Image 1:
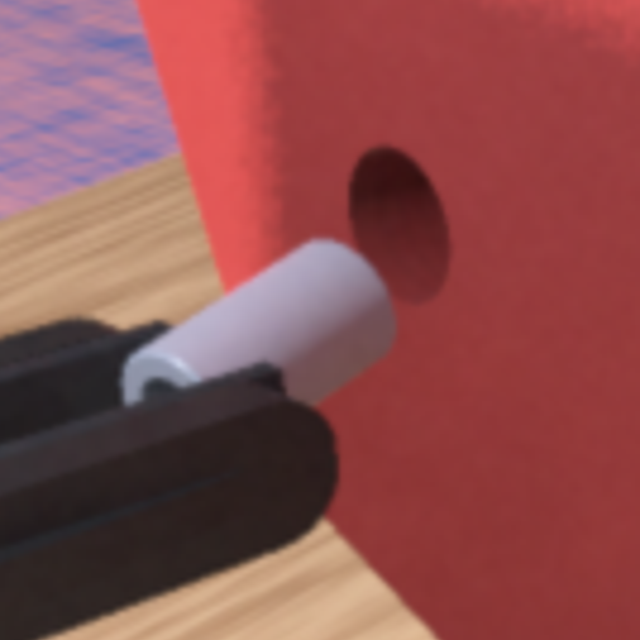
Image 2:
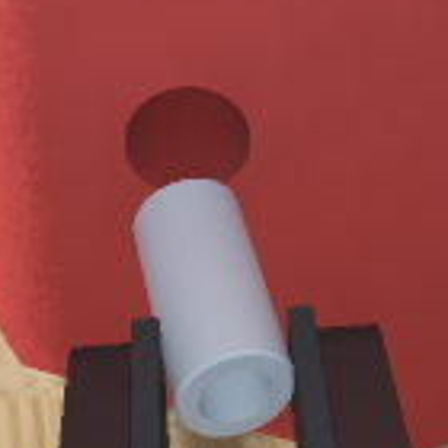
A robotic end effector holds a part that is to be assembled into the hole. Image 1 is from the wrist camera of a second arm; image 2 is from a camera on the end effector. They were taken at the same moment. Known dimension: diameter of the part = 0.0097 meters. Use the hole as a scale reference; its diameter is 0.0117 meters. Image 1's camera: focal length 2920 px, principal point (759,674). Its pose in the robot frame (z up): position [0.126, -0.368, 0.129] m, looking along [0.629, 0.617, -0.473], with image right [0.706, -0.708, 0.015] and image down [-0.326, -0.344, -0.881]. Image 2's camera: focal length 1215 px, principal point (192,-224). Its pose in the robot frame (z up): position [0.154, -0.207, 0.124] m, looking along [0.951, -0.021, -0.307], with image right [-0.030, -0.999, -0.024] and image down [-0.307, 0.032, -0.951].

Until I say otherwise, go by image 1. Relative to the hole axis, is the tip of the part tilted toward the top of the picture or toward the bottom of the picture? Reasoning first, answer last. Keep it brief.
Tip at (343,302)
10 mm back along its center line: (250,364)
If it were straight, that would be at (229,337)
The difference has a component of 31.9 px toward the bottom of the picture
At about 14.46 px/mm, that's 31.9 / 14.46 = 2.2 mm
Its rear end leans asin(2.2 / 10) = 13° that way, so its tip points toward the top of the picture
=> up

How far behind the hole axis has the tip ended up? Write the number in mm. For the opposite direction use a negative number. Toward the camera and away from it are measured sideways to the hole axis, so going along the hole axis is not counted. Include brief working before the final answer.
Image 1: tip at (343,302), hole at (398,225)
Image 2: tip at (186,220), hole at (187,141)
Let g be the gap along the axis, d the offset away from image 1's camera, and s the offset downward in image 1
s ≈ 4.1 mm
In image 1 it looks 5.4 mm out along the axis: 0.81 g + 0.58 d - 0.01 s = 5.4
In image 2 it looks -0.4 mm across the axis (right is positive): -0.91 d + 0.41 s = -0.4
Solving: g = 5.1 mm, d = 2.3 mm
=> 2.3
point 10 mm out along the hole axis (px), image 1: (287,258)
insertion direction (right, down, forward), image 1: [0.71, -0.33, 0.63]
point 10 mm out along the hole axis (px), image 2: (190,211)
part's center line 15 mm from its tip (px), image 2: (227,364)
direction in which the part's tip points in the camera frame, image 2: [-0.22, -0.44, 0.87]
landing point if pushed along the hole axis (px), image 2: (185,184)
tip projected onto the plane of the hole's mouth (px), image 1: (398,285)

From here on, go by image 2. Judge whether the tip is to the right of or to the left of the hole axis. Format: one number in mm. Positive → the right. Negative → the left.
-0.4

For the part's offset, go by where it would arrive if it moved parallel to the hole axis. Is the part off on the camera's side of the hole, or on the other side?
the other side

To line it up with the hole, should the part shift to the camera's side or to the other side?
the camera's side
